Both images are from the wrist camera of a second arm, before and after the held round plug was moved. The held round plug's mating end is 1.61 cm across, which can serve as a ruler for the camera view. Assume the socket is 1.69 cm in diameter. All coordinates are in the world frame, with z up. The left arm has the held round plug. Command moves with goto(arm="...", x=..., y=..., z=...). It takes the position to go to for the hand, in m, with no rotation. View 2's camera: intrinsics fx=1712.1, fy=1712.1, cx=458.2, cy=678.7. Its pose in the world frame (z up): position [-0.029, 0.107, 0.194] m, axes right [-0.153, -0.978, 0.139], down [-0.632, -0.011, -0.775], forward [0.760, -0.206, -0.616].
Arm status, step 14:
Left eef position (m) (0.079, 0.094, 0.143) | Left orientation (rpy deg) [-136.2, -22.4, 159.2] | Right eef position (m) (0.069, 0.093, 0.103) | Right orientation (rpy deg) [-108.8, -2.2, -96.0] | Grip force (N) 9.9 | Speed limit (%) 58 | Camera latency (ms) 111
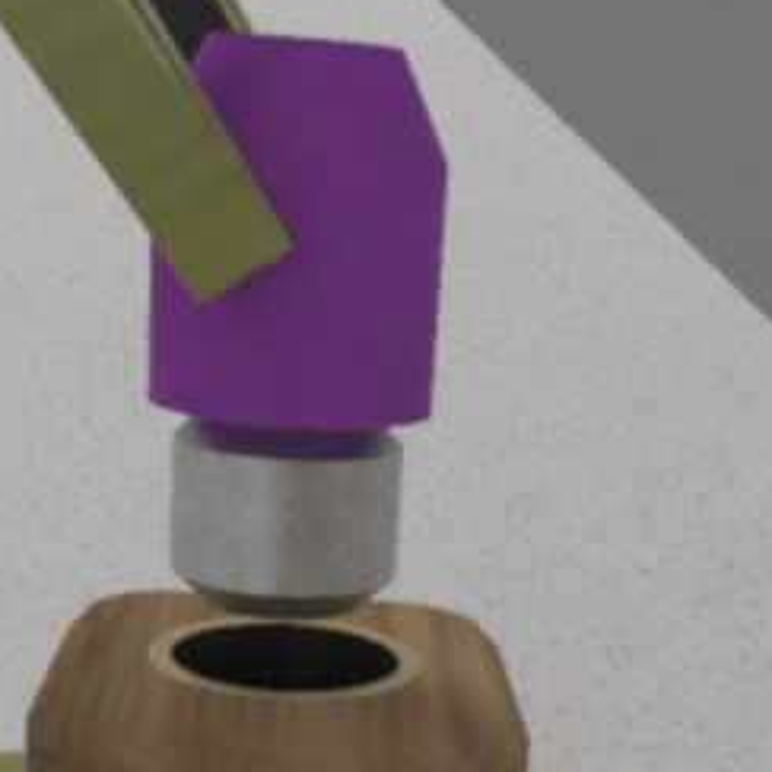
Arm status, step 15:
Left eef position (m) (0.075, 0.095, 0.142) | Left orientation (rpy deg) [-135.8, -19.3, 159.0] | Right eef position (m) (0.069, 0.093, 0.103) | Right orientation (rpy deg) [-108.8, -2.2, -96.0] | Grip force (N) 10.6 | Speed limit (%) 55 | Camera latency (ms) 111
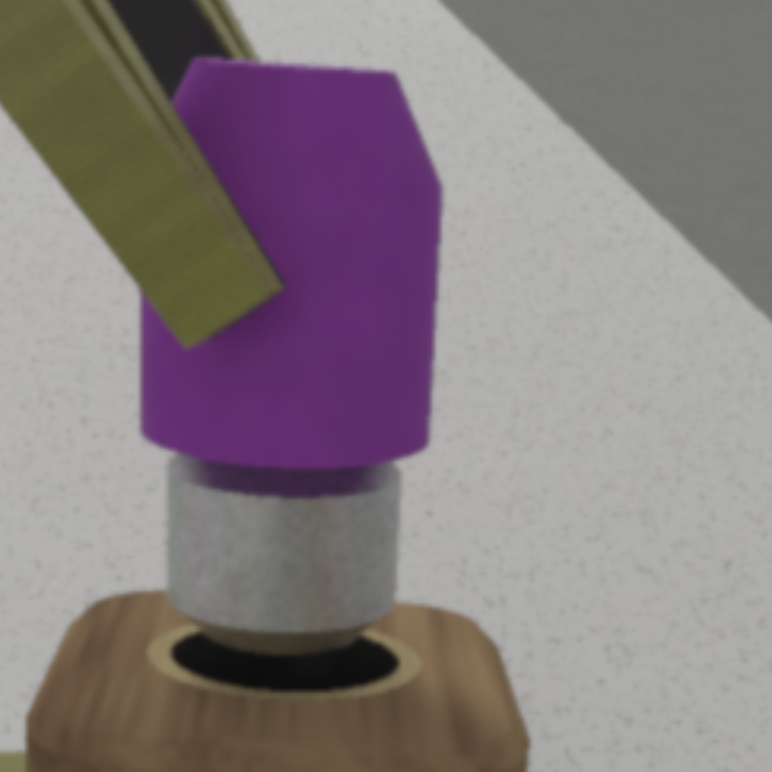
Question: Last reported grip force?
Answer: 10.6 N
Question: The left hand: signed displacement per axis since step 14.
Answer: (-0.004, 0.001, -0.001)
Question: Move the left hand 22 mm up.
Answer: goto(arm="left", x=0.075, y=0.095, z=0.164)
